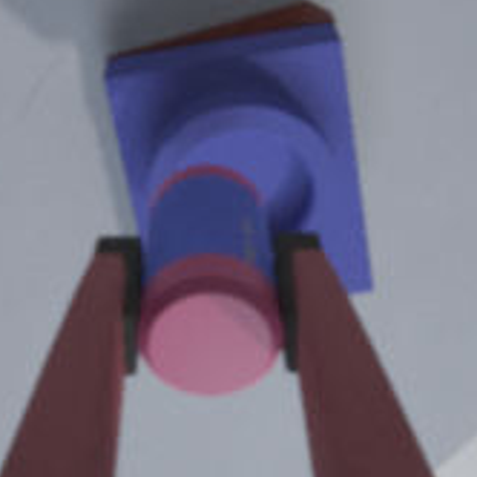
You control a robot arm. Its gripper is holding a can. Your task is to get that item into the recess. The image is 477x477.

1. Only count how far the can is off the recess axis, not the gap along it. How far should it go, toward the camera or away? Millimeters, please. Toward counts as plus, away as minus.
-6 mm
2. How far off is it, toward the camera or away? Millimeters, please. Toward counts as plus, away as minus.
+6 mm
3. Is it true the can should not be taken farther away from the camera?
No
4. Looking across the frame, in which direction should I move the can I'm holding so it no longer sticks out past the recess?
To the right.
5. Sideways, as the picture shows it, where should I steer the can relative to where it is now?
Further right
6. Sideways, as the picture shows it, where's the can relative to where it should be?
Too far left
